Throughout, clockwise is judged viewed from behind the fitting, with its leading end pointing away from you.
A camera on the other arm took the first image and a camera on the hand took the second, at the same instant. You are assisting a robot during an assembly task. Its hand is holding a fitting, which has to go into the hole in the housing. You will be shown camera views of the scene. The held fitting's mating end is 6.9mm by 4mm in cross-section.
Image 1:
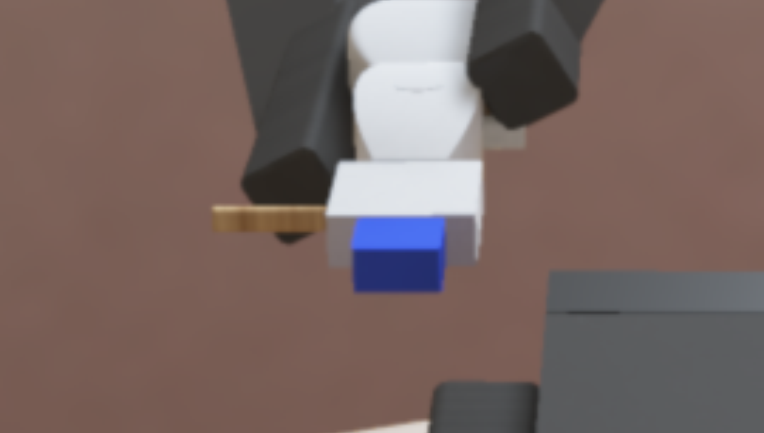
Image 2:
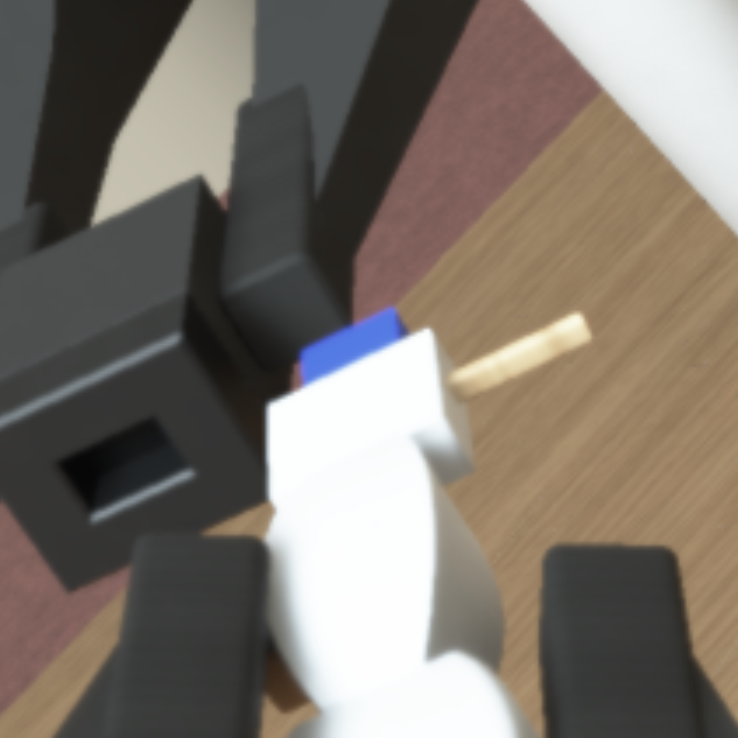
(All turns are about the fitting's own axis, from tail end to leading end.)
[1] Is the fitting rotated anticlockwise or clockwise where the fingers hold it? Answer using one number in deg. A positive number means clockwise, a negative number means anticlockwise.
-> -30
